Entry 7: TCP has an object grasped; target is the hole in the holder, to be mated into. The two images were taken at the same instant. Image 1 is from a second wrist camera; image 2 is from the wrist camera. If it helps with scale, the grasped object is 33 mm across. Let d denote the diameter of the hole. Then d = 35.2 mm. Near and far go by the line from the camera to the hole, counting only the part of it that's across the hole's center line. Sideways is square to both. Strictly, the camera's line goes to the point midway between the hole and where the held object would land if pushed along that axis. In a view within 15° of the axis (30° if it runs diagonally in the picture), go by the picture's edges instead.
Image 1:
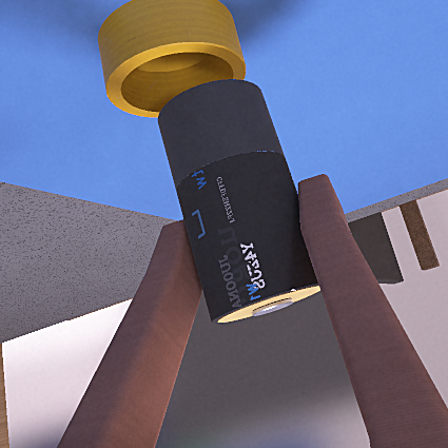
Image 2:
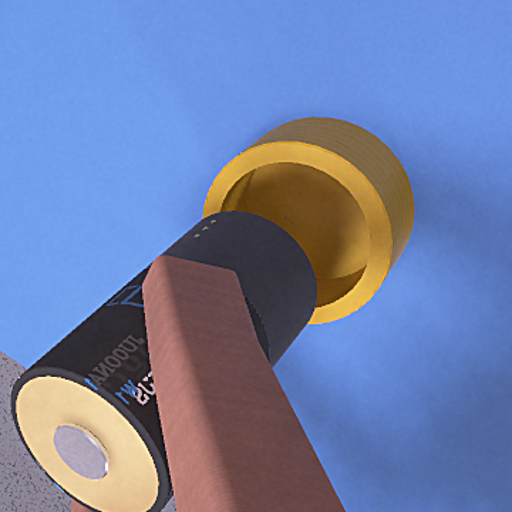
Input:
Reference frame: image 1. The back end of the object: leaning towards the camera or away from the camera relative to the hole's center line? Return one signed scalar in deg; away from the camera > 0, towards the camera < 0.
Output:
-1
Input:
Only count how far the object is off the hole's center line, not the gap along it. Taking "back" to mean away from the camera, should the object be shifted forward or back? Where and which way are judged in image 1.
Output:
back
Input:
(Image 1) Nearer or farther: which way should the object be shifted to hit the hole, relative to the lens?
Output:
Farther
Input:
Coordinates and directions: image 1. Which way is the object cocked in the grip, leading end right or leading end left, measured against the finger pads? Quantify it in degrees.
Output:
left, 5°
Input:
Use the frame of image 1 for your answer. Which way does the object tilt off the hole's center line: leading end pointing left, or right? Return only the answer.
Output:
left
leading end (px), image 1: (210, 108)
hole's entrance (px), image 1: (178, 84)
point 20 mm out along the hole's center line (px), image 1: (190, 142)
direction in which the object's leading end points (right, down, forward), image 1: [-0.30, -0.89, 0.34]
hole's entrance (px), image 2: (289, 239)
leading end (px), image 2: (246, 279)
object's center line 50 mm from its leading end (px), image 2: (119, 411)
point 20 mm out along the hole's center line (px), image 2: (253, 278)
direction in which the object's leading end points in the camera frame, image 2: [0.58, -0.54, 0.62]
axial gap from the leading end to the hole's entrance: 10.8 mm
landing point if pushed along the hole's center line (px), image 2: (265, 258)
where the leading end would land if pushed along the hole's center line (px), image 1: (203, 78)
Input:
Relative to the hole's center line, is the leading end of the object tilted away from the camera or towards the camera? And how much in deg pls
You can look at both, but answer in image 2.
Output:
towards, 4°
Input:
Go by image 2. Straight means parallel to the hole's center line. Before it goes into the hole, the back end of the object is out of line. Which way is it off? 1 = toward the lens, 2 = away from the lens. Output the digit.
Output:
2
